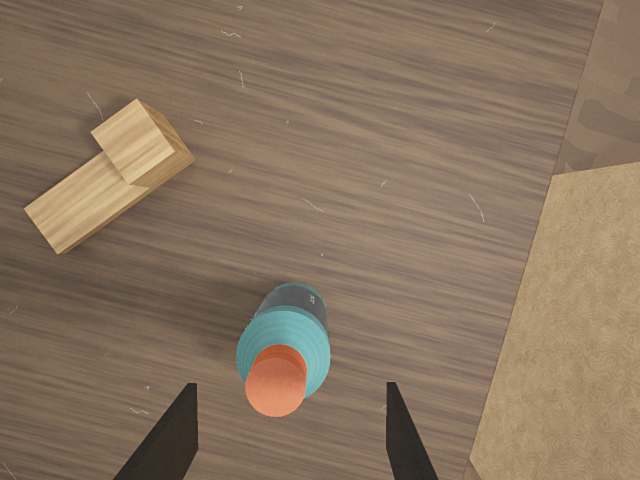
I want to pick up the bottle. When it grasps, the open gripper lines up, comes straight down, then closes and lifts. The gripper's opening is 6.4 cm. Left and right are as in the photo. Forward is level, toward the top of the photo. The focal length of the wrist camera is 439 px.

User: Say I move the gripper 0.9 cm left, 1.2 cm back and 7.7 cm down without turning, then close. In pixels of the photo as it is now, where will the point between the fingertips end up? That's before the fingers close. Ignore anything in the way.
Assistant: [284, 370]

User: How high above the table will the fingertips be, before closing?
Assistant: 11.8 cm

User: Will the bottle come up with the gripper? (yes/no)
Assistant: yes

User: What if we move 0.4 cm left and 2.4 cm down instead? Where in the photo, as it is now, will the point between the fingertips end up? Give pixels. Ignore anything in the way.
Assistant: [285, 388]

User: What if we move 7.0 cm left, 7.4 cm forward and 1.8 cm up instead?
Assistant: [45, 195]

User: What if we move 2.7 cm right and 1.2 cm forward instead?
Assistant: [372, 381]

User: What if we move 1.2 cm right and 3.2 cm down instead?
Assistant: [324, 380]

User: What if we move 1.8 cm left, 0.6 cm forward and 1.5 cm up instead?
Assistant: [229, 420]

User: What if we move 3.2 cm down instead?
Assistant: [297, 380]

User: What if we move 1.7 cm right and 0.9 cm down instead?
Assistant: [339, 404]
